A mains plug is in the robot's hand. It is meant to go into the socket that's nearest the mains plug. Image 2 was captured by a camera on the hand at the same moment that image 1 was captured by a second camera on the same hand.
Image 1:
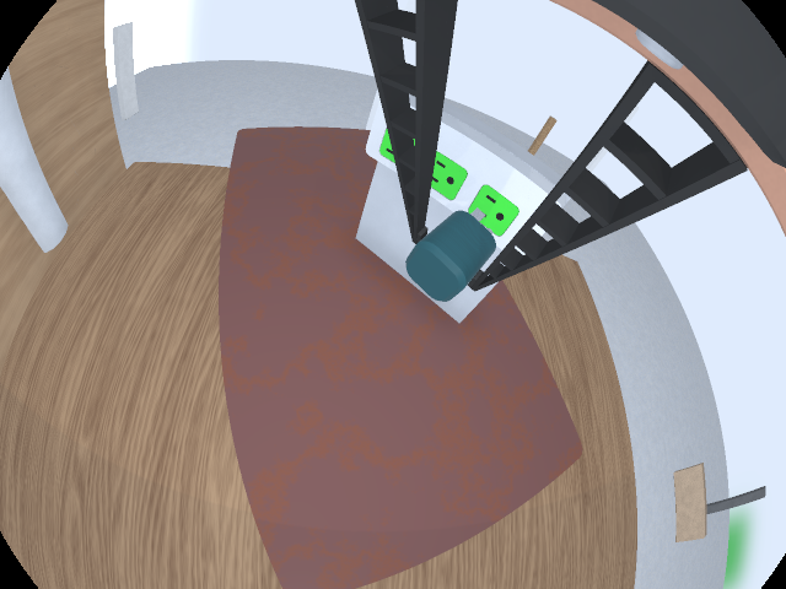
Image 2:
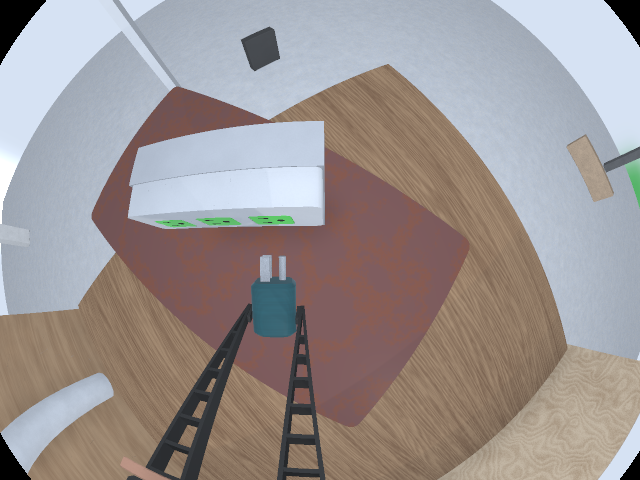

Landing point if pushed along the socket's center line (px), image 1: (495, 211)
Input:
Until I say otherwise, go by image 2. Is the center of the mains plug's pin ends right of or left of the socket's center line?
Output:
Right
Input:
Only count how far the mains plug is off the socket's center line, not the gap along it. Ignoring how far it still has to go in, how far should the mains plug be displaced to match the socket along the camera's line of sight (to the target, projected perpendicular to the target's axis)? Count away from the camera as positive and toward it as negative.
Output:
+1 mm
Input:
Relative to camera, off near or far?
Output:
Near
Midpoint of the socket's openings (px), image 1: (492, 211)
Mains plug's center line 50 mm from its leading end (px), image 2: (275, 326)
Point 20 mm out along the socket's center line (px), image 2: (271, 249)
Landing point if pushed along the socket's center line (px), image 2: (274, 220)
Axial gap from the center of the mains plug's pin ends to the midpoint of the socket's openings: 24 mm
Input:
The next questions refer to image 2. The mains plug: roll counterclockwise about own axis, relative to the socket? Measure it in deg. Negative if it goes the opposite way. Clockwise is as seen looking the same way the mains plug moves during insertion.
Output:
-7
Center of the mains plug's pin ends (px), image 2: (273, 255)
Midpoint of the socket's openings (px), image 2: (272, 220)
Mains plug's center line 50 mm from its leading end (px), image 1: (434, 273)
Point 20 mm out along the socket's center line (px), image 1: (481, 221)
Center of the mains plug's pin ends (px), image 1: (482, 224)
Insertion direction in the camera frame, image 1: [0.58, -0.56, 0.59]
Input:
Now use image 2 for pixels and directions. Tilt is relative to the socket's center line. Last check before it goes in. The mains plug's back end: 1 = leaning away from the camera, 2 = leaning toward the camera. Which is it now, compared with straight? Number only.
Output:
1
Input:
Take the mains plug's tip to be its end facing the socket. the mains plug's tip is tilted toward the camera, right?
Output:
yes
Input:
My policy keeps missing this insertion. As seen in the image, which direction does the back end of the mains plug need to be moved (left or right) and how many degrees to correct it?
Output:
Left, 2 degrees
